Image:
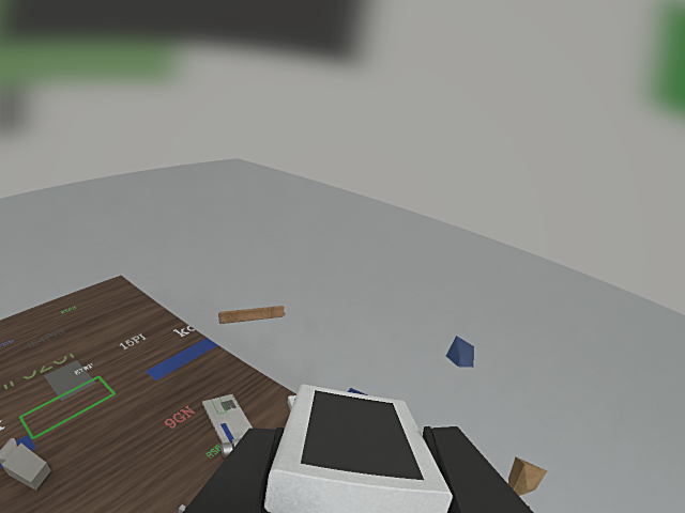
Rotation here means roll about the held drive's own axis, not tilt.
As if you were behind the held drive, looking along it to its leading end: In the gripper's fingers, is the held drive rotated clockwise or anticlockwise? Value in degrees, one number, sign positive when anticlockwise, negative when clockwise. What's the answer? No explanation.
-10.7
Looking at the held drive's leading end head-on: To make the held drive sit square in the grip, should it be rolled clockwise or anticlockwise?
Clockwise
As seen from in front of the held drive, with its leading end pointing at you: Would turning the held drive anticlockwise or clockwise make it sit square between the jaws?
Clockwise
